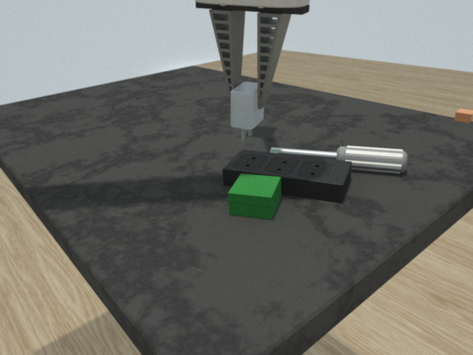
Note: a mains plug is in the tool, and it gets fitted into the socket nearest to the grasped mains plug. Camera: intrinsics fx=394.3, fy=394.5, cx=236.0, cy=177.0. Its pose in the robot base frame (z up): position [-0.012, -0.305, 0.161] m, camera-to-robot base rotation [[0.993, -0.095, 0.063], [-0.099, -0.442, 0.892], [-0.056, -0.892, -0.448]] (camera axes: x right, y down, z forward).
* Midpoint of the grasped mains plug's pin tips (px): (246, 139)
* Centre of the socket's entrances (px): (250, 161)
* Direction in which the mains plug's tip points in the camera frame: [-0.01, 0.87, 0.49]
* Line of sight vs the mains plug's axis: 66.3°
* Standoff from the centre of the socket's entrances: 28 mm
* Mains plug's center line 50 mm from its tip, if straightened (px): (244, 91)
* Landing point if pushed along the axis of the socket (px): (248, 164)
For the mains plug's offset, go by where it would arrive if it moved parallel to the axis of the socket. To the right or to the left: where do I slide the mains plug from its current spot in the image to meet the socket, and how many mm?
To the right, 3 mm
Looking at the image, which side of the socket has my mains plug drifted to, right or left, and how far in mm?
Left, 3 mm
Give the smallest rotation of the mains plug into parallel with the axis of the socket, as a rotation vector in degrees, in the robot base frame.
[-3, -4, 0]
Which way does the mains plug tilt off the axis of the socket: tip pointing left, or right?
Left
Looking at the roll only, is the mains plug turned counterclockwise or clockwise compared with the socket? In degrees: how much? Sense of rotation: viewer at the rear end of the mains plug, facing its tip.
0.0°
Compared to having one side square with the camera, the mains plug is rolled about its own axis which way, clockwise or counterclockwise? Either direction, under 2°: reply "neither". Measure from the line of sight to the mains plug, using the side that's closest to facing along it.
Clockwise
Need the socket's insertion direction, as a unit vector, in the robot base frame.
[0.00, 0.00, -1.00]
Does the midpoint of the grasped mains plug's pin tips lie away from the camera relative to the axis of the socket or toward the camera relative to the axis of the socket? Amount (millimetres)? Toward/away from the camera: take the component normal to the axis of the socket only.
Hard to tell from this view: somewhere between 9 mm toward and 2 mm away. A closer look or another angle would help.
